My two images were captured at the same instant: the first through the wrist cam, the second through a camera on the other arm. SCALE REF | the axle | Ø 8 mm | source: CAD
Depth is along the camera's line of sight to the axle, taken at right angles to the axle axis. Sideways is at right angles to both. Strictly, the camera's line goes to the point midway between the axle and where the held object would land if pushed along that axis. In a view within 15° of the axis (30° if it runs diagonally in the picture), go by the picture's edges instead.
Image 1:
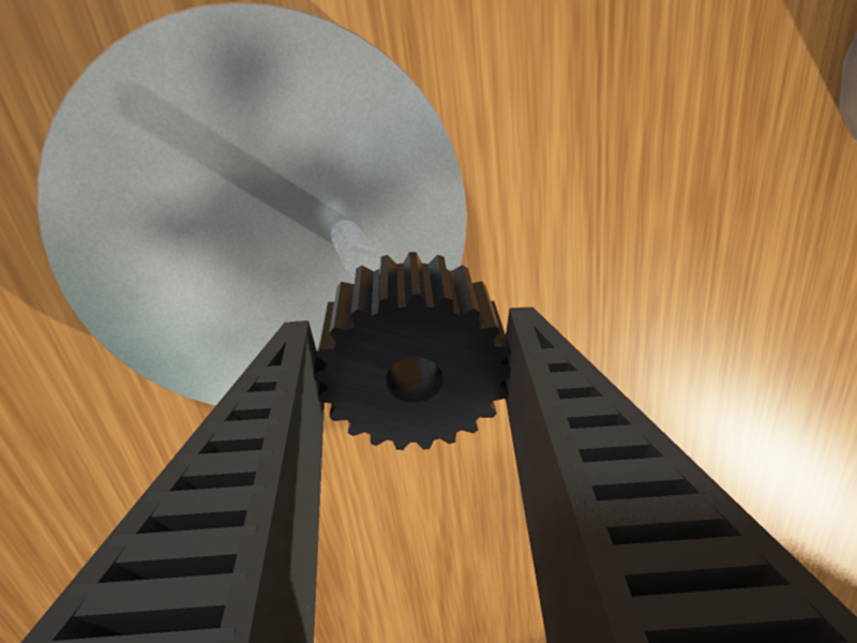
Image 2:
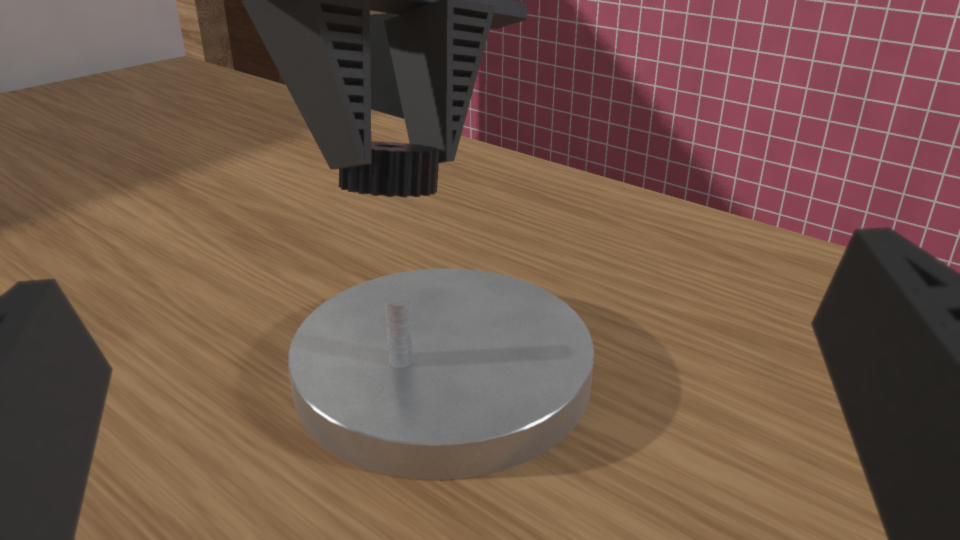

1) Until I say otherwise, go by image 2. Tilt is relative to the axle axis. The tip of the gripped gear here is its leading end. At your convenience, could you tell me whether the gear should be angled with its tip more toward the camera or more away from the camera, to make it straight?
Away
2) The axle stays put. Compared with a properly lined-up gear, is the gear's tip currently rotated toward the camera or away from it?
The tip is rotated 15° toward the camera.
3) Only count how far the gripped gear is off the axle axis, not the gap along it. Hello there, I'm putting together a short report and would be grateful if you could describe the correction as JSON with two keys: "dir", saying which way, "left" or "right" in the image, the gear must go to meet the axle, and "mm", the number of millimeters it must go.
{"dir": "right", "mm": 1}
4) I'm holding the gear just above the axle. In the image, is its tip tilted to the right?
No
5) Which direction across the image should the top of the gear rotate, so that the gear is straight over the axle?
Left
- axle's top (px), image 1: (361,261)
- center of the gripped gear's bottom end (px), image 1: (411,331)
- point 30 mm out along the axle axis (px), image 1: (392,312)
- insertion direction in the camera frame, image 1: [-0.28, -0.41, 0.87]
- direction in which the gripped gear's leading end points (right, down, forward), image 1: [-0.06, -0.55, 0.83]
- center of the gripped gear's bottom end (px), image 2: (388,189)
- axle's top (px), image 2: (397,299)
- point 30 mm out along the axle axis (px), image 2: (392,214)
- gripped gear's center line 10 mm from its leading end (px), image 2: (389,155)
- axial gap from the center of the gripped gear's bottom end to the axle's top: 38 mm
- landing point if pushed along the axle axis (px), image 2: (394,300)
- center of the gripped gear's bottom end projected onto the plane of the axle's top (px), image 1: (366,261)
